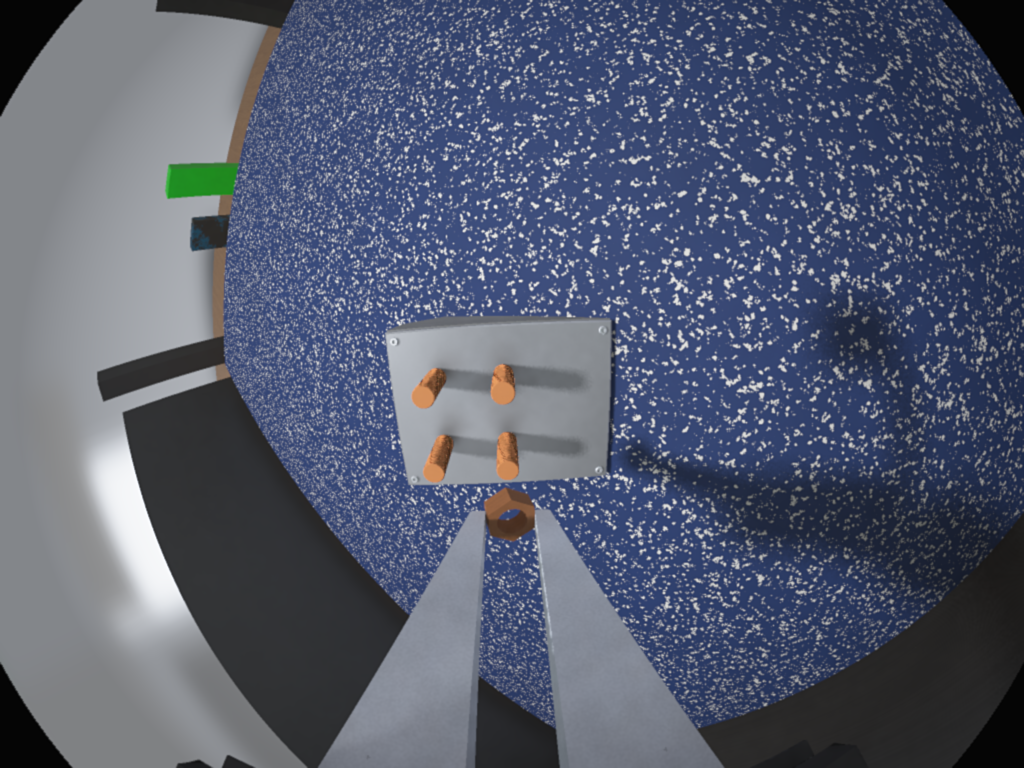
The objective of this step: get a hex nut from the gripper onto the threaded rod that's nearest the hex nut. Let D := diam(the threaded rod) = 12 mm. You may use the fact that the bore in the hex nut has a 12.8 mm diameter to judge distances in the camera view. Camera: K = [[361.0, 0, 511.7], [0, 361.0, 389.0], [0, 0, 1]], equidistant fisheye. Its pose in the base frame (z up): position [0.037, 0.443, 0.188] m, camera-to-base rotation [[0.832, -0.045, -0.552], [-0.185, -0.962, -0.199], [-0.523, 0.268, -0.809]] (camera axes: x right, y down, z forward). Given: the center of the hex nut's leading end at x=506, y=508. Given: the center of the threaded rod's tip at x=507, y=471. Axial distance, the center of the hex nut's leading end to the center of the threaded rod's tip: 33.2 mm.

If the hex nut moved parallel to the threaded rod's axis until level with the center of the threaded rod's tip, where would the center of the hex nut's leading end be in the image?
x=506, y=471
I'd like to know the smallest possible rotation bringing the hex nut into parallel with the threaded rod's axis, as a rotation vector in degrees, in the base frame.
[-3, -12, 0]
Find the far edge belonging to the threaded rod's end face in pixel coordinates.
x=507, y=480
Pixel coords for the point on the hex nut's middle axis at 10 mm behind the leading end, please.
x=512, y=521
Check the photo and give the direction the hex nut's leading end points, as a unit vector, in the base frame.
[-0.70, 0.12, -0.70]
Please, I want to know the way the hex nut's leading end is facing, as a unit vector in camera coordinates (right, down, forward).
[-0.24, -0.28, 0.93]
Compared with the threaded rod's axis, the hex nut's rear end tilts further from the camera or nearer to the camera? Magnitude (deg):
0 degrees
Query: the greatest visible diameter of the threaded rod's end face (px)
22
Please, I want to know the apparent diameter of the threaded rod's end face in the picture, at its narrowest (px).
19
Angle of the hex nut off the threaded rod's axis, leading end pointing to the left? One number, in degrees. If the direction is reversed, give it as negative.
13
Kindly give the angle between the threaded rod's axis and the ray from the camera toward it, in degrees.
29
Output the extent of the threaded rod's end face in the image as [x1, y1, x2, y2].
[496, 461, 518, 480]
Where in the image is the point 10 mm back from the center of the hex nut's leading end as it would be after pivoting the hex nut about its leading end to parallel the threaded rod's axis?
x=506, y=521
